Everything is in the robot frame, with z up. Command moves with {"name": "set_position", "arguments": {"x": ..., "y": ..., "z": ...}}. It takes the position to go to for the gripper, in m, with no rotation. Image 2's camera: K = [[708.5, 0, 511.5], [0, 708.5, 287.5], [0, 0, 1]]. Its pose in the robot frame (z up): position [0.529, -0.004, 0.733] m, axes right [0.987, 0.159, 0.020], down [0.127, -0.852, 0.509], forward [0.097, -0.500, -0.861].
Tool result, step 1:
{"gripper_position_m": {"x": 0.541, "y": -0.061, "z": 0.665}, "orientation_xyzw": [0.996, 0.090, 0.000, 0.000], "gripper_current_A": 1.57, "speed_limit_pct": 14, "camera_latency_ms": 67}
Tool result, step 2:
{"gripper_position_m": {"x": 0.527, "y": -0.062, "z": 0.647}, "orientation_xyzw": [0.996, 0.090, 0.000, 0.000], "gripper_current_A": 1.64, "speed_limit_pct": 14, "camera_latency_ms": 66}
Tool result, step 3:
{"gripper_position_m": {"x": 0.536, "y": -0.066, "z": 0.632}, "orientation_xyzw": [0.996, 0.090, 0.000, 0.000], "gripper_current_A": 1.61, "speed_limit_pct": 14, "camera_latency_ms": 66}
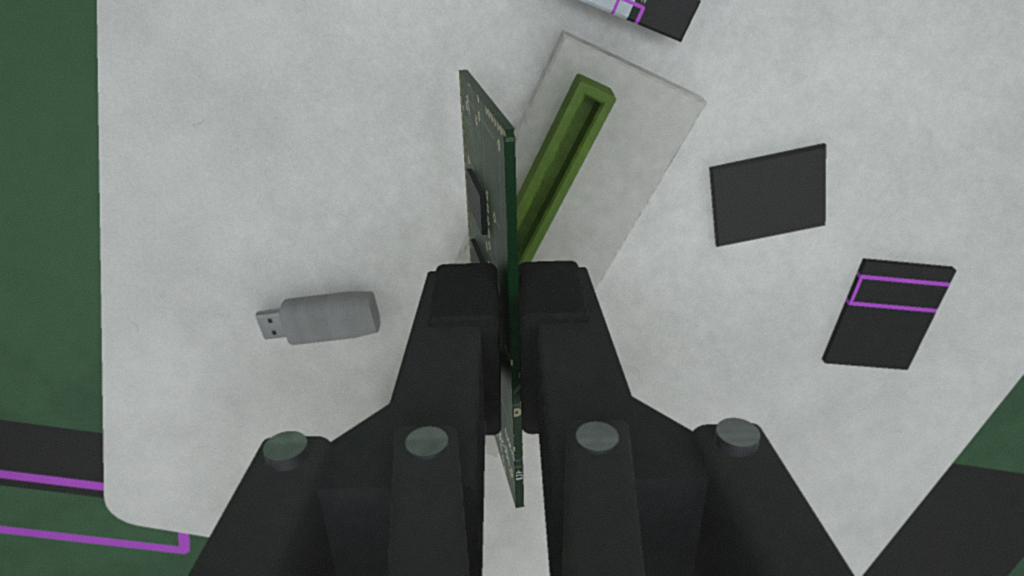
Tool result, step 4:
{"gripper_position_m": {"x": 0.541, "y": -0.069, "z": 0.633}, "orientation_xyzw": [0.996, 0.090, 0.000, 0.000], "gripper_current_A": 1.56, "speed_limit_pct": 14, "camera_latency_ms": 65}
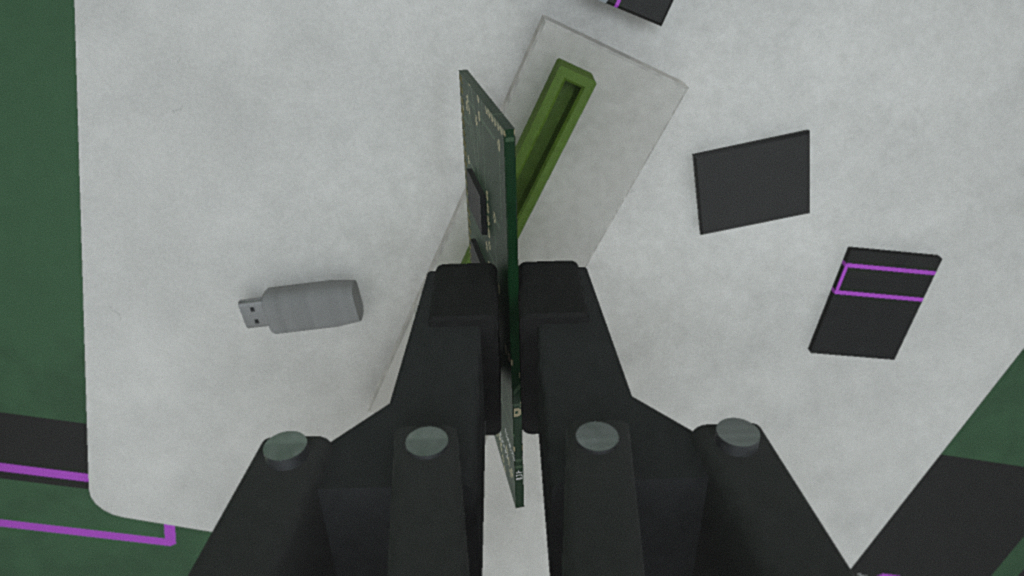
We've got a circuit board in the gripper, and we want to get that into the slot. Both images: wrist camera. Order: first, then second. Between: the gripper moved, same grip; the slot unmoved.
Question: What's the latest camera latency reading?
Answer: 65 ms

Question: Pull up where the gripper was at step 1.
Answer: {"x": 0.541, "y": -0.061, "z": 0.665}

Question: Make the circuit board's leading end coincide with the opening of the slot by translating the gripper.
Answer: {"name": "set_position", "arguments": {"x": 0.548, "y": -0.072, "z": 0.620}}
